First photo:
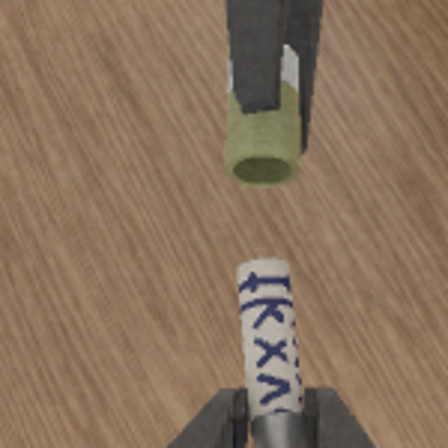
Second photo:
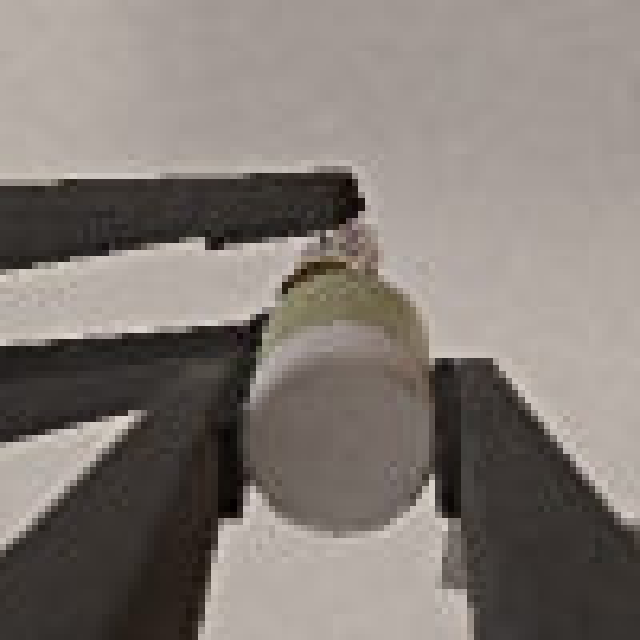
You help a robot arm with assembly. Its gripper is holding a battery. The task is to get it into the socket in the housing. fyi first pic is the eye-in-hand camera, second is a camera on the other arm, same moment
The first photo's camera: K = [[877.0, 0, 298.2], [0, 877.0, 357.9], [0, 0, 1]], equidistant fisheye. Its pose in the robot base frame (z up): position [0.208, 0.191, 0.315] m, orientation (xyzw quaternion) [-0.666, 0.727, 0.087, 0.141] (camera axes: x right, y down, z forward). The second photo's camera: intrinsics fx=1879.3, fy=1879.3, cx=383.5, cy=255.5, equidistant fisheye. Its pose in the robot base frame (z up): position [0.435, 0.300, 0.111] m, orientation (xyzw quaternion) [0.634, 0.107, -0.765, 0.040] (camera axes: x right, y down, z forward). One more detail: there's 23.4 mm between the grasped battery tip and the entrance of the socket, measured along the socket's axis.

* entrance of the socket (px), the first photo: (262, 170)
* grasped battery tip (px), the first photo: (262, 266)
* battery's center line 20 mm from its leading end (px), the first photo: (271, 361)
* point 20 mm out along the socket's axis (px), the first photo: (261, 256)
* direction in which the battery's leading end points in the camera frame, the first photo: [-0.10, -0.95, 0.28]
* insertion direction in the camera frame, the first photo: [-0.01, -0.96, 0.27]
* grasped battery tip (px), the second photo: (326, 303)
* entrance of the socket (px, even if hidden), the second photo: (345, 351)
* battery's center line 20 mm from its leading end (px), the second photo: (333, 278)
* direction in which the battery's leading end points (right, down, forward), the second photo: [-0.01, 0.12, -0.99]
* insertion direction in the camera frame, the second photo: [0.00, 0.21, -0.98]
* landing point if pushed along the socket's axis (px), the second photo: (319, 361)
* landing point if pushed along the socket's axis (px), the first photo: (263, 164)
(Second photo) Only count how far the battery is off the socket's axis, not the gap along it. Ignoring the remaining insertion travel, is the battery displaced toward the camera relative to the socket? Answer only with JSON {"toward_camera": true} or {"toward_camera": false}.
{"toward_camera": false}
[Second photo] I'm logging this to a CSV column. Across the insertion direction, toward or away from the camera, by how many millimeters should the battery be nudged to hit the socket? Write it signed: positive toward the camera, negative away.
1
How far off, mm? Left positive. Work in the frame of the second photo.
2 mm
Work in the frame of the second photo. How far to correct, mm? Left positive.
-2 mm
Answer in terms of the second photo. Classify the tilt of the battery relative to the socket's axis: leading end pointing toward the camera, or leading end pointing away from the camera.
toward
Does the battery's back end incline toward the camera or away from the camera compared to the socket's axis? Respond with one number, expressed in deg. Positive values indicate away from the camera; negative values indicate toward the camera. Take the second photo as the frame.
5
